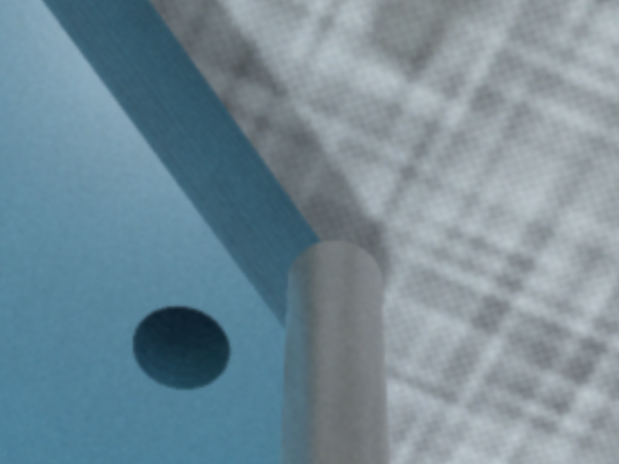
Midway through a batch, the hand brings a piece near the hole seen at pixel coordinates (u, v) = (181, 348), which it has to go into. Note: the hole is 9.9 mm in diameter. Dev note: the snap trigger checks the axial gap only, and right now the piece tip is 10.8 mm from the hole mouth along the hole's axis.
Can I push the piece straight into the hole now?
Not yet. Tilt the piece's back end 4.1° to the left, pivoting on its leading end. Shift the piece 13 mm to the left and 18 mm further from the camera. Then slide it straight in.
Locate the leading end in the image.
(334, 281)
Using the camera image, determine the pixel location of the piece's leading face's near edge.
(344, 241)
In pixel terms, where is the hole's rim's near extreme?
(189, 307)
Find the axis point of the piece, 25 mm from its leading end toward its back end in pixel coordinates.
(334, 445)
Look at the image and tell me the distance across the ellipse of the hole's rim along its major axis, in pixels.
99 px
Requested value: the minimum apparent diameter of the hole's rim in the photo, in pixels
82 px
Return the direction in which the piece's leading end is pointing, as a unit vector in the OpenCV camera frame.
[0.00, -0.43, 0.90]
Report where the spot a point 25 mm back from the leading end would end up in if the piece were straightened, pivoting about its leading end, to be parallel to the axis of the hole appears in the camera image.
(310, 446)
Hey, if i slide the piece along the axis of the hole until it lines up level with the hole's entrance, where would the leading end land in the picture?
(343, 224)
